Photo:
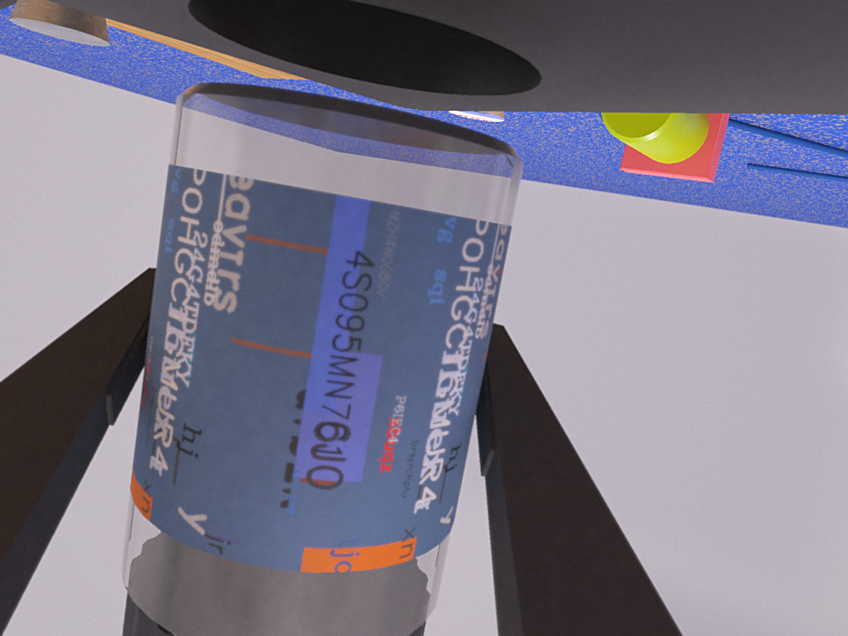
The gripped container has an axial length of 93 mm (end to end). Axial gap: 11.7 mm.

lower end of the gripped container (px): (357, 123)
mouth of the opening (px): (369, 53)
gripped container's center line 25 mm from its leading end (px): (334, 271)
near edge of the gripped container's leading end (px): (360, 102)
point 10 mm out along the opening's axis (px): (359, 114)
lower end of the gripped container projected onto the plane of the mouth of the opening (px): (369, 50)
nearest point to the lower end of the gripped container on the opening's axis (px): (358, 124)

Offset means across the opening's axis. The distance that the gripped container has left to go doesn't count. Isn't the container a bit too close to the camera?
Yes

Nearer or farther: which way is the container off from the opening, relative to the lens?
Nearer
